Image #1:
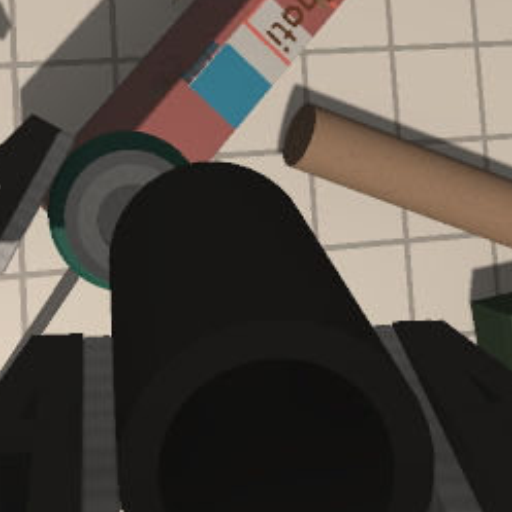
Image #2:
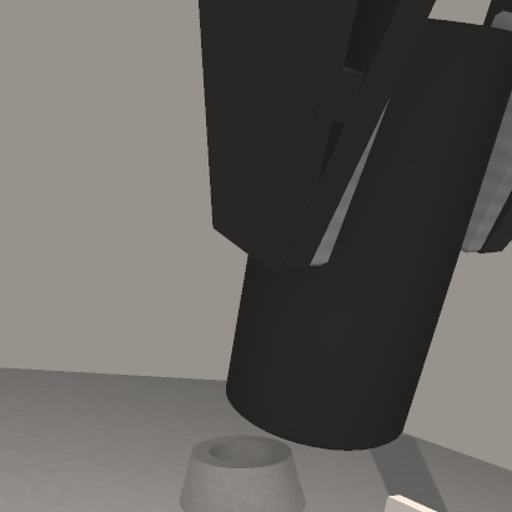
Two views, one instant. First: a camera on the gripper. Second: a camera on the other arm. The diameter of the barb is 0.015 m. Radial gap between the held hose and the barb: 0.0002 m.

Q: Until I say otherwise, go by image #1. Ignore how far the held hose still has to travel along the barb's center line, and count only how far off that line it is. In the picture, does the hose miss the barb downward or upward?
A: It misses downward in the picture.
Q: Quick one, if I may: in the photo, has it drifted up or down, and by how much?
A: Down, 3.7 mm
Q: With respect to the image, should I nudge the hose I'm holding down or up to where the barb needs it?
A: up
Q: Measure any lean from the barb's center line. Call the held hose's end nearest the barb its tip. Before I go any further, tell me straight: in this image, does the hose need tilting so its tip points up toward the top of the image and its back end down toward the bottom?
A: No
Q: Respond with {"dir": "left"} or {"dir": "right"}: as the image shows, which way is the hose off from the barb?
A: {"dir": "right"}
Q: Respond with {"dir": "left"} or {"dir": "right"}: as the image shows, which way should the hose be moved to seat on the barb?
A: {"dir": "left"}
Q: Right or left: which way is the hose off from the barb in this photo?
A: It's off to the right.
